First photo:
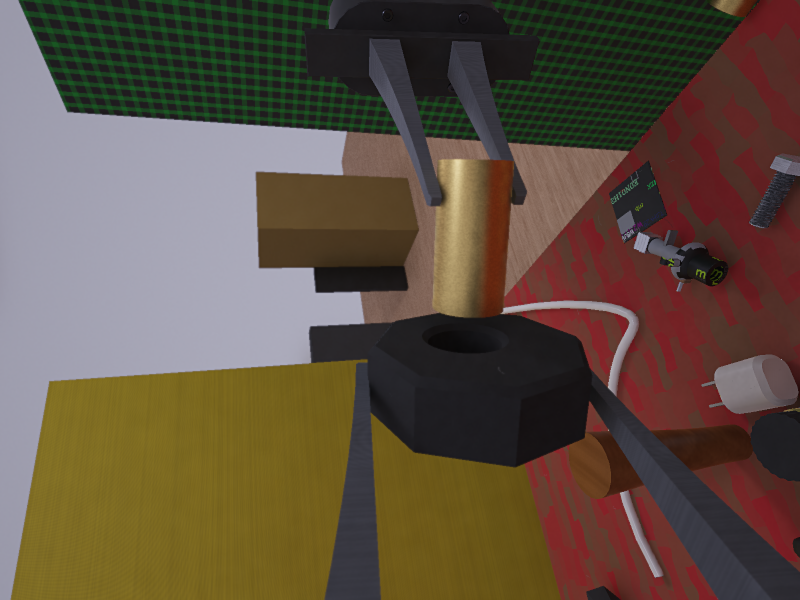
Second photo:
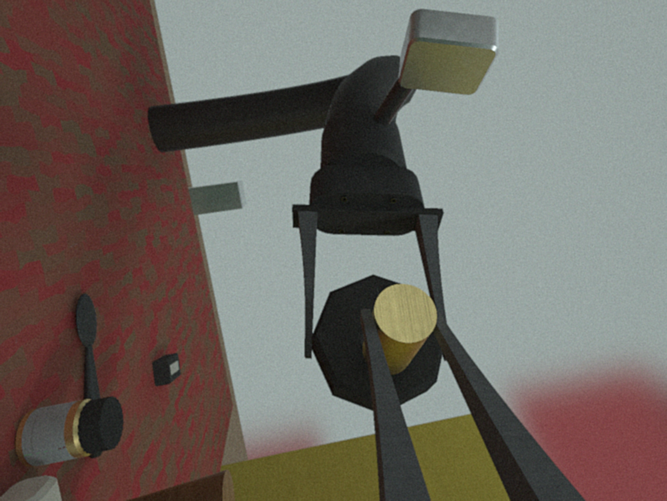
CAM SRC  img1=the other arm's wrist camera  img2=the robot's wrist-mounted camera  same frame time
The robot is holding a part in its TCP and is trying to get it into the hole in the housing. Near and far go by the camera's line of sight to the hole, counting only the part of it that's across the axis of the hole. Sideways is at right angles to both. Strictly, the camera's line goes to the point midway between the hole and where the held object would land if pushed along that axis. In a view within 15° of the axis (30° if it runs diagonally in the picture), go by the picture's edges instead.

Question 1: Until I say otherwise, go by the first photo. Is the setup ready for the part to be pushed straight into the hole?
No. Shift the part 8.3 mm toward the viewer. Then slide it straight in.
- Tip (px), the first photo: (467, 307)
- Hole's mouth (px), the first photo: (465, 337)
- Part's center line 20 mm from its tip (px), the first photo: (470, 249)
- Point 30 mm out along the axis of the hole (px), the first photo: (469, 246)
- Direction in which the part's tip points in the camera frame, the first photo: [-0.02, 0.97, 0.25]
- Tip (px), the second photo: (387, 349)
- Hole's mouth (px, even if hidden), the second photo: (388, 339)
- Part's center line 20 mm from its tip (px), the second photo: (393, 336)
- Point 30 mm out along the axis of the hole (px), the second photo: (399, 316)
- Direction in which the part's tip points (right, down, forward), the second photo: [-0.04, 0.51, 0.86]
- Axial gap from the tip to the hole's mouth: 7.6 mm
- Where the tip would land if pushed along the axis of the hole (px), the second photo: (384, 354)
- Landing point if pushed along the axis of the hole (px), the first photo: (466, 328)
